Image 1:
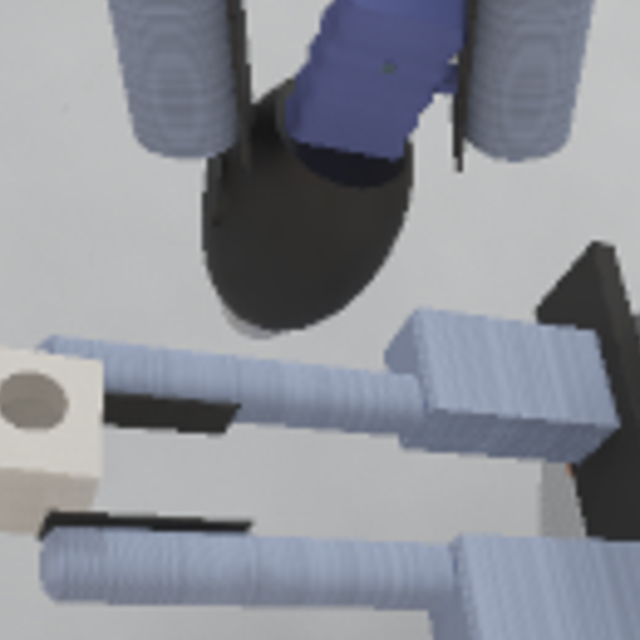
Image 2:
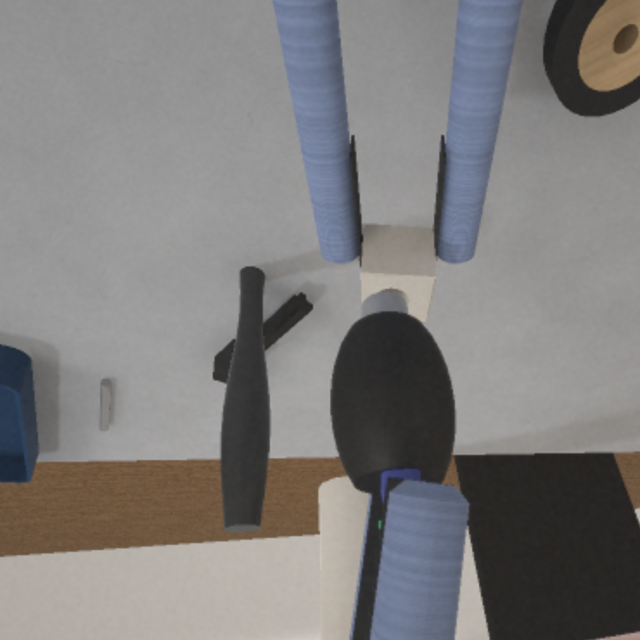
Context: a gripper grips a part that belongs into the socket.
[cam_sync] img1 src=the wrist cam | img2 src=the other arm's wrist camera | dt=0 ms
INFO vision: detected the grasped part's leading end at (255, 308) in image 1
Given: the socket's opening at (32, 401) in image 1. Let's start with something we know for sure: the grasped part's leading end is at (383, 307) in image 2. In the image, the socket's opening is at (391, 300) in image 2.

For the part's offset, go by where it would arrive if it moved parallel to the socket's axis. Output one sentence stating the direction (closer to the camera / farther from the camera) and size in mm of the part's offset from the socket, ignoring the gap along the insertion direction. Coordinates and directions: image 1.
The part is 9.0 mm farther from the camera.
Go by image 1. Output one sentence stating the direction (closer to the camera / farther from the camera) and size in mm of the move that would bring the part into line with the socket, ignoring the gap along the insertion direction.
Move it 9.0 mm closer to the camera.
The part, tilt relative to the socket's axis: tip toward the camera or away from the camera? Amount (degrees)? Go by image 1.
5° away
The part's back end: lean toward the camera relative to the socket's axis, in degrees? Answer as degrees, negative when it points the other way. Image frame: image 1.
5
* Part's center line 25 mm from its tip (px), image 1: (311, 195)
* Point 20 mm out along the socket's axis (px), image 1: (49, 318)
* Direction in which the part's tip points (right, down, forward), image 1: [-0.36, 0.35, 0.87]
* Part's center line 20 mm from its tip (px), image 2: (391, 393)
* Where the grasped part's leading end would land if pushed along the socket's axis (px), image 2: (385, 223)
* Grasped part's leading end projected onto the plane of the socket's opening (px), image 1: (211, 407)
